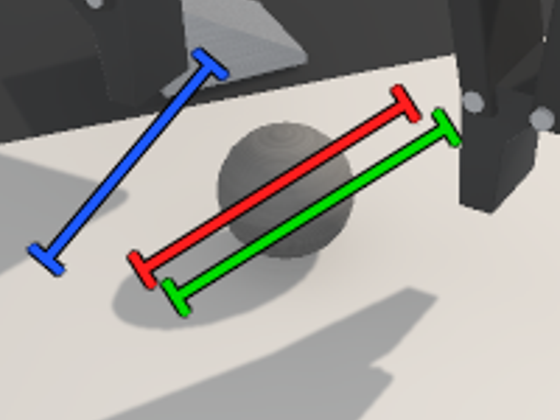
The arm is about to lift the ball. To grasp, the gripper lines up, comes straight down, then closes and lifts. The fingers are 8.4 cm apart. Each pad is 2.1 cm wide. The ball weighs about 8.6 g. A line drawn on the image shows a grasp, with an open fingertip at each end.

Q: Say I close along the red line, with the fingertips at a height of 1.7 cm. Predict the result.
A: It's held firmly, and lifts cleanly.
